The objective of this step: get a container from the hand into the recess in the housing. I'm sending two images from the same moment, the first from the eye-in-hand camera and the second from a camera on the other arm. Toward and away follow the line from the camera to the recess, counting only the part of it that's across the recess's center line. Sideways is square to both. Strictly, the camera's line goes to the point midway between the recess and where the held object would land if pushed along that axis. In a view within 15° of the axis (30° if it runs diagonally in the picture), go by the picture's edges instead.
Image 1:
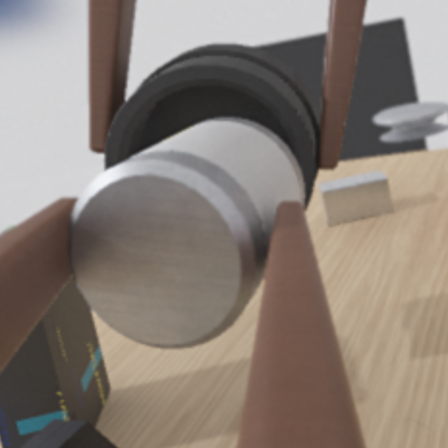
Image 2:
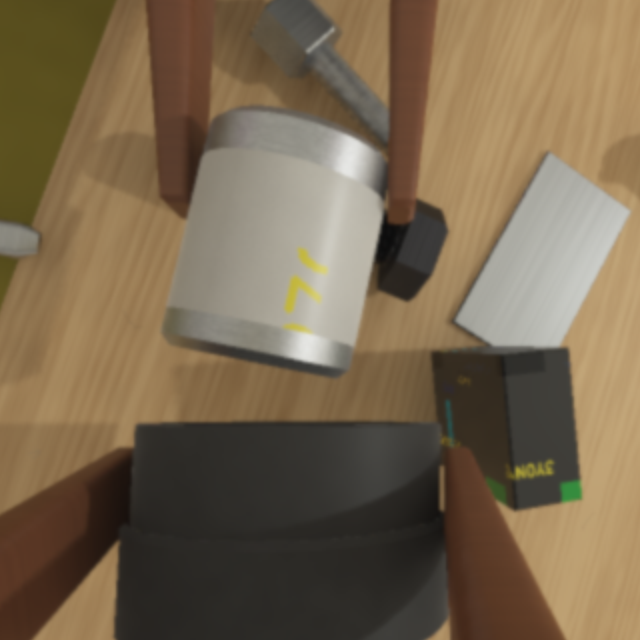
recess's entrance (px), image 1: [210, 169]
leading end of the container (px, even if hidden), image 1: [234, 187]
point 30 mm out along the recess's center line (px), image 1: [187, 213]
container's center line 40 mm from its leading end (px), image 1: [163, 252]
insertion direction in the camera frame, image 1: [-0.01, -0.22, 0.98]
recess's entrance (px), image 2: [294, 422]
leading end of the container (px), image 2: [255, 362]
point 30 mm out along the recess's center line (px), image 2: [298, 266]
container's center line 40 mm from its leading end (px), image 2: [300, 162]
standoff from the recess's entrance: 11.4 mm
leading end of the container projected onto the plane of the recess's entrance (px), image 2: [253, 422]
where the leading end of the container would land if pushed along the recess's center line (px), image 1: [240, 172]

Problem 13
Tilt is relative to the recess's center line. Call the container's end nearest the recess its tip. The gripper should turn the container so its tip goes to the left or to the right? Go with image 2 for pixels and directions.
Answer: So the tip goes to the right.

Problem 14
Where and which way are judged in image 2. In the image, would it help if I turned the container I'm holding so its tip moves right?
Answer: Yes

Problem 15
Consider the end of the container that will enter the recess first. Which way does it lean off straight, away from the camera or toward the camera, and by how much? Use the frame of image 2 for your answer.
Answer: Away from the camera, 4°

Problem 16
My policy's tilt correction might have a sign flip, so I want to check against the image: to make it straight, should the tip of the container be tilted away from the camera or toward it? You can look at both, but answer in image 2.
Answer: The tip should be tilted toward the camera.

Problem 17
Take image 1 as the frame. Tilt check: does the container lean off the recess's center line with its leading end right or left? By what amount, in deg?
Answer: right, 11°

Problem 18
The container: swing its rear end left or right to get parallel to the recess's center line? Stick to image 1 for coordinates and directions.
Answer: right
